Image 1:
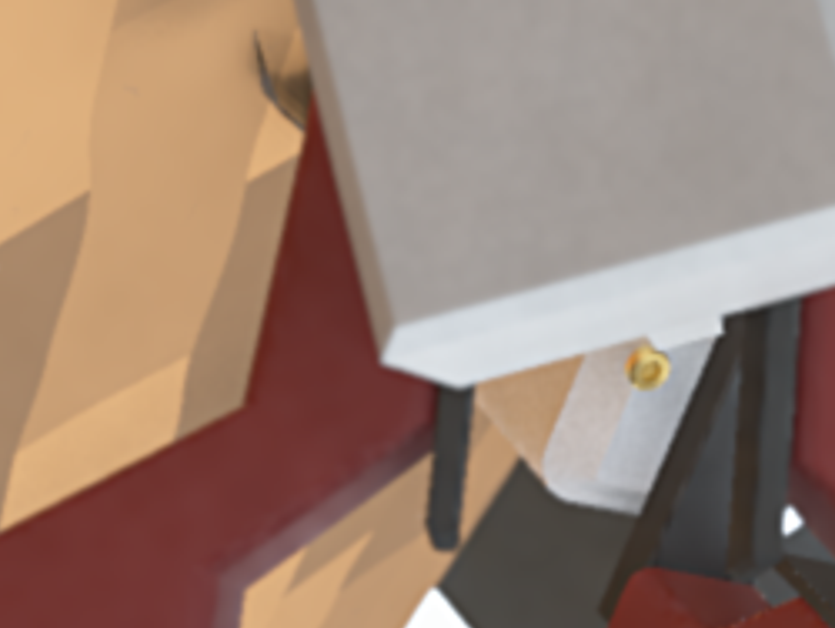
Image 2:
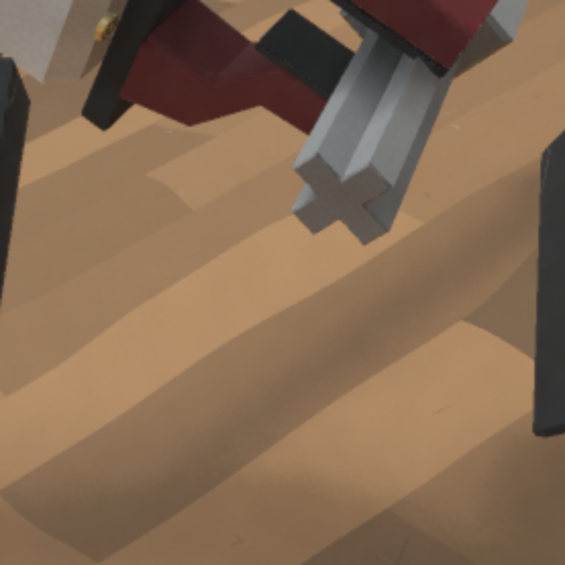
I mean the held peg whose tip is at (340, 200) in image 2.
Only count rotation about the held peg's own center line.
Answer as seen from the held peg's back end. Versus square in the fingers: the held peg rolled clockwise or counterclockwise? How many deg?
Counterclockwise, 21°
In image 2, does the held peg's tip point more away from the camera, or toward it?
Toward
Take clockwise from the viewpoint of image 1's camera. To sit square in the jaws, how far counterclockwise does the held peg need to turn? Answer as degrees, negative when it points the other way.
-21
